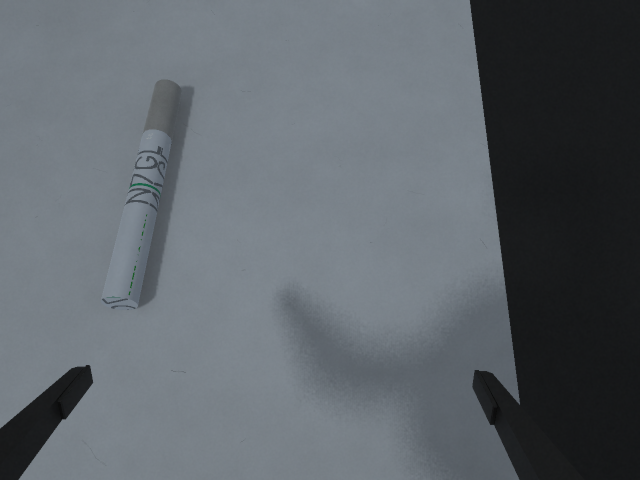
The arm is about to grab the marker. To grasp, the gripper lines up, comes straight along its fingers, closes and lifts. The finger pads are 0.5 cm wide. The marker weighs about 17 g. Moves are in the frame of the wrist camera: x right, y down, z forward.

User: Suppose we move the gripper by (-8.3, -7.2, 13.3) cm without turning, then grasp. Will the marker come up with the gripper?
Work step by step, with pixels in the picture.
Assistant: Open fingertips: (59, 171) and (240, 173)
Their height above the table: 0.6 cm
Way in: clear.
The fingers overlap it by 1.8 cm from their tips.
Width at the pads: 1.5 cm
Once gripped, the pads press on it head-on.
Weight: about 17 g
Center of mass: (147, 181)
The pads can hold that.
Answer: Yes.

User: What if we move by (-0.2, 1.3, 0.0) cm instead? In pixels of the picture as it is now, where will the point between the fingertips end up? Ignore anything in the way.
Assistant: (274, 424)

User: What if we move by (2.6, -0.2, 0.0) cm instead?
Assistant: (381, 366)

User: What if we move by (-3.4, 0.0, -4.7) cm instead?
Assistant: (41, 464)

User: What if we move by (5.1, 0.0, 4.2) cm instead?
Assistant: (436, 340)

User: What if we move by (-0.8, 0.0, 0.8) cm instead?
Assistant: (254, 367)

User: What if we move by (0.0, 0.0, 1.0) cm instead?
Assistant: (285, 365)

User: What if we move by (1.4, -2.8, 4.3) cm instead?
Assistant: (330, 261)
